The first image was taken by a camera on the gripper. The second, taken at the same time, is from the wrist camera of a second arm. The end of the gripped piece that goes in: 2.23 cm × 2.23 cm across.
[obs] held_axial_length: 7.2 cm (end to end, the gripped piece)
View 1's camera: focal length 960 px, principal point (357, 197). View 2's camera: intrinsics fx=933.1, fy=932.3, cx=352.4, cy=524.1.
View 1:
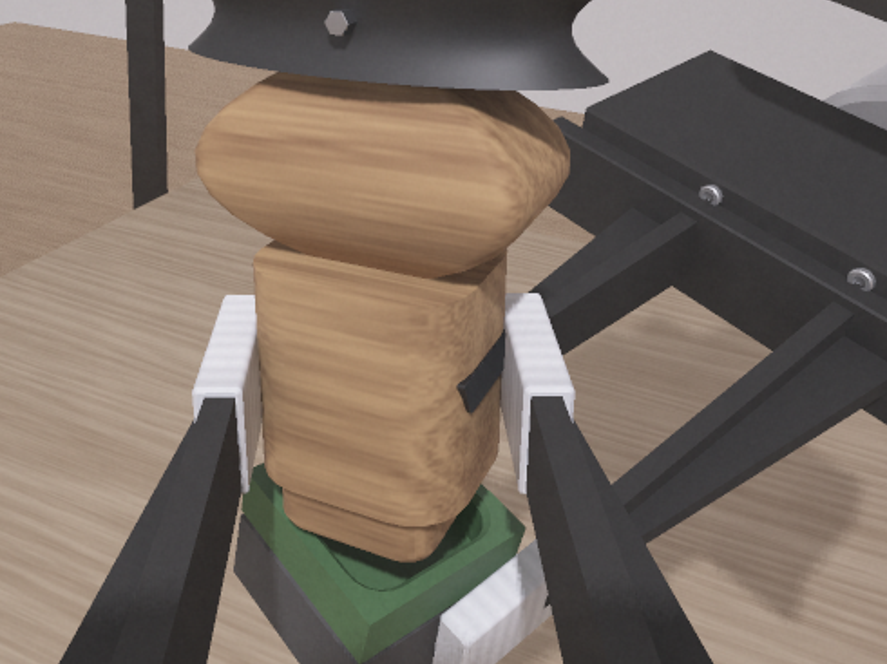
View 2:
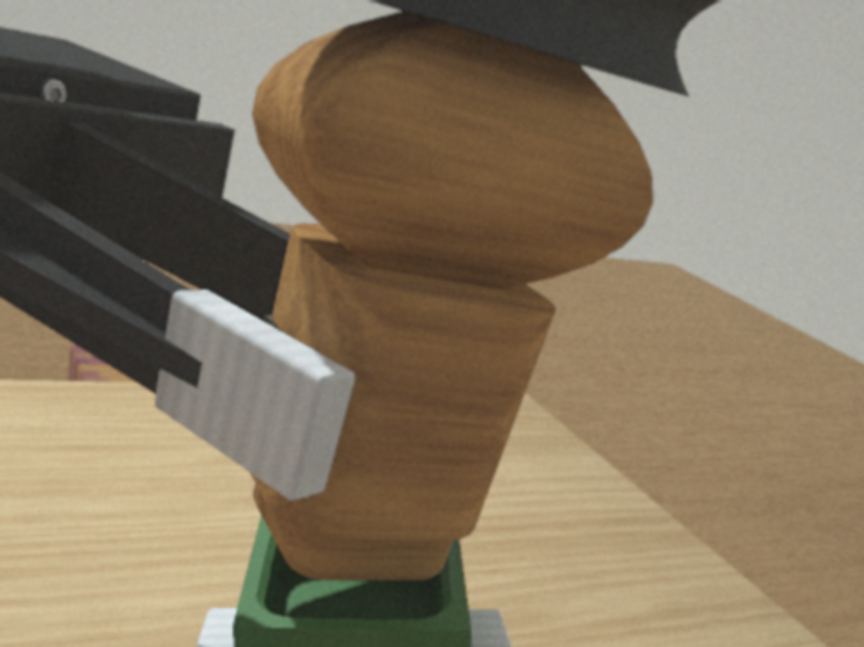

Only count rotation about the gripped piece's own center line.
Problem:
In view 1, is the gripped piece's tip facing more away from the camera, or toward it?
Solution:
away
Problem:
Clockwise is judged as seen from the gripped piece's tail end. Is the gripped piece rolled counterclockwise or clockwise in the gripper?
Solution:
clockwise
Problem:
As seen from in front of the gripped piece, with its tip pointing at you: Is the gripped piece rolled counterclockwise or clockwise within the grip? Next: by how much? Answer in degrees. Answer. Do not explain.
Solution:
26° counterclockwise
